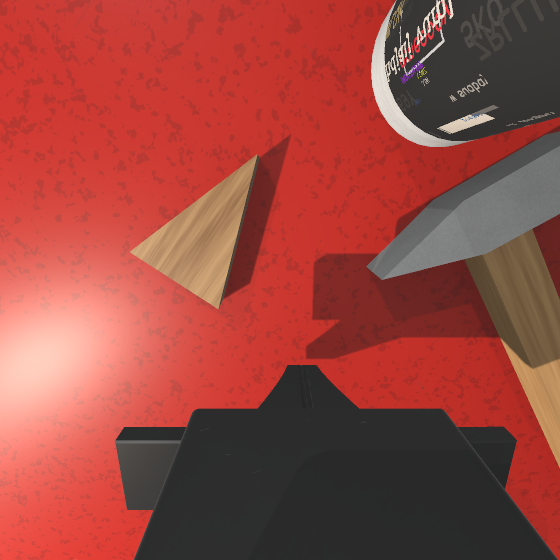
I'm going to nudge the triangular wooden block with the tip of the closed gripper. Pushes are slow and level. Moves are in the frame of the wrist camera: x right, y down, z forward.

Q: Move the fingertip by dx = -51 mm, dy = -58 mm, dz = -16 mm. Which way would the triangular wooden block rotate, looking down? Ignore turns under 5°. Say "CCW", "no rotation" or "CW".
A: CW
